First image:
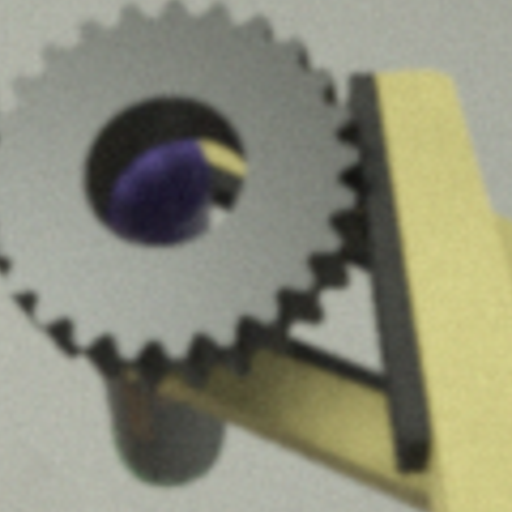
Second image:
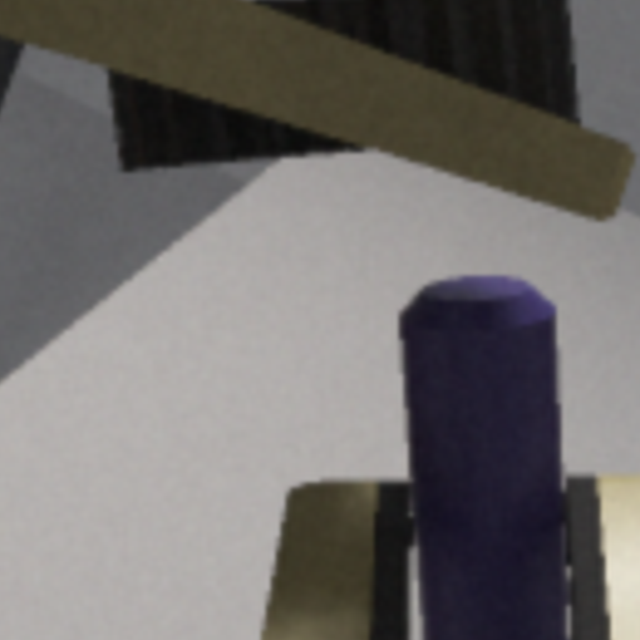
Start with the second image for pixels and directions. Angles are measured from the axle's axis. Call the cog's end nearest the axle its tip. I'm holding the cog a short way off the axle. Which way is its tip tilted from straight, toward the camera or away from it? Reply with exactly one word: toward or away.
toward
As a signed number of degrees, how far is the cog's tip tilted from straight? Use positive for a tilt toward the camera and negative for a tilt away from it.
+9°
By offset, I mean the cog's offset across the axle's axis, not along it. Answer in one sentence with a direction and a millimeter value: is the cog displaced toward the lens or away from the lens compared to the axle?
It is displaced 5.1 mm toward the lens.
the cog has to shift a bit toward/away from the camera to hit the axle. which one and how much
away, 5.1 mm
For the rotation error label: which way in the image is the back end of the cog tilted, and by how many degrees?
Left, 3°
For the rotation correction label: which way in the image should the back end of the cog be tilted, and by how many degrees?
Right, 3°
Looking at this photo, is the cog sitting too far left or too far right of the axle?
It's sitting too far left.
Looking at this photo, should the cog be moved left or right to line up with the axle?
It should be moved right.
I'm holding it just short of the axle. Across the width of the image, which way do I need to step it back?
To the right.
